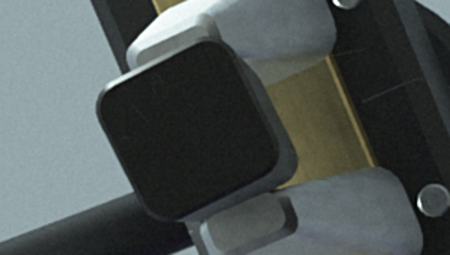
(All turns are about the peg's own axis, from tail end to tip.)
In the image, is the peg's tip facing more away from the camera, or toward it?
toward
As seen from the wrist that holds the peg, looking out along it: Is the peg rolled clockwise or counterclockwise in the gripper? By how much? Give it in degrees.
clockwise, 4°
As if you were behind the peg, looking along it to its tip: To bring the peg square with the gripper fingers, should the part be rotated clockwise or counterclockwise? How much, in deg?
counterclockwise, 4°
